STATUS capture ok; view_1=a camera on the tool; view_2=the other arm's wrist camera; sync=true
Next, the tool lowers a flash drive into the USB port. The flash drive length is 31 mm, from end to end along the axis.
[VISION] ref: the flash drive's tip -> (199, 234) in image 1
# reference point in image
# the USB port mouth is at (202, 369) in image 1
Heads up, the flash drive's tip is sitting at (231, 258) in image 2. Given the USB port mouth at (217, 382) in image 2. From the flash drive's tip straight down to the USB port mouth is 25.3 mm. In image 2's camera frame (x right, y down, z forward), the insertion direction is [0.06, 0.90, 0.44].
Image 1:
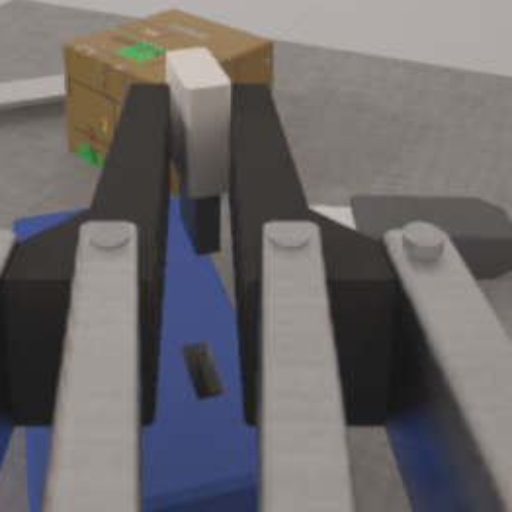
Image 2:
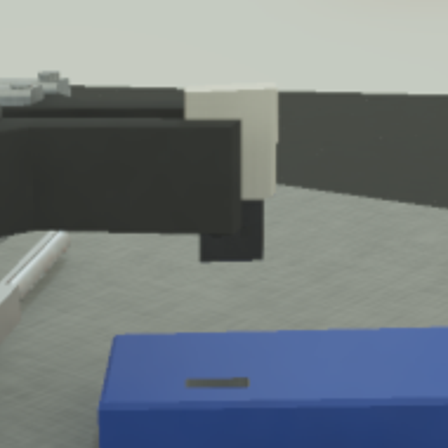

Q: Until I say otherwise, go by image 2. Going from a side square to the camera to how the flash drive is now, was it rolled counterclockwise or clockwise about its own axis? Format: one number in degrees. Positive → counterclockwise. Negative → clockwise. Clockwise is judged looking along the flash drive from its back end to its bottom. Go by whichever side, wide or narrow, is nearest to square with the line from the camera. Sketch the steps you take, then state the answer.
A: Across its bottom, its midline runs from (199, 259) to (263, 258)
Square to the camera, that would run from (199, 259) to (263, 258)
So it's rolled about 0°
So: 0
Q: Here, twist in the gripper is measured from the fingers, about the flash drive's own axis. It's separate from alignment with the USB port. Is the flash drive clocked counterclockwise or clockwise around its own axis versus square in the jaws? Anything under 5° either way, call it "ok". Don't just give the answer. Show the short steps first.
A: Across its bottom, its midline runs from (199, 259) to (263, 258)
Square in the fingers, that would run from (200, 257) to (262, 260)
So it's rolled about 15° counterclockwise
So: Counterclockwise
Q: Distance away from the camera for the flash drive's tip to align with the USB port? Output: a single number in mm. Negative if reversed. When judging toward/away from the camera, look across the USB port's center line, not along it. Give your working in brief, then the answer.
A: Image 2: bottom at (231, 258), USB port at (217, 382)
Image 1: bottom at (199, 234), USB port at (202, 369)
Let g be the gap along the axis, d the offset away from image 2's camera, and s the offset to the right in image 2
s ≈ 2.9 mm
In image 2 it looks 23.4 mm out along the axis: 0.93 g + 0.37 d = 23.4
In image 1 it looks -0.5 mm across the axis (right is positive): -0.97 d - 0.26 s = -0.5
Solving: g = 25.3 mm, d = -0.3 mm
So: 0.3
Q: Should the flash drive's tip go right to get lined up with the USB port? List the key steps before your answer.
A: Bottom at (231, 258), USB port at (217, 382)
Gap along the axis ≈ 25.3 mm
Pushed straight in, it lands at (231, 383)
Its miss has a component of 14.6 px right
Scale that way ≈ 5.08 px/mm
Offset = 14.6 / 5.08 = 2.9 mm
So: No
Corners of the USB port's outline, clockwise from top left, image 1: (179, 346), (207, 341), (226, 393), (197, 400)
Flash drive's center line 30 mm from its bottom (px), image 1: (196, 74)
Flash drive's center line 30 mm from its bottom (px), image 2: (230, 95)
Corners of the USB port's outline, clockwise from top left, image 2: (185, 378), (249, 377), (249, 387), (184, 388)
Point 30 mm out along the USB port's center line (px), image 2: (215, 234)
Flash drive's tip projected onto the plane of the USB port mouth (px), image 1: (199, 357)
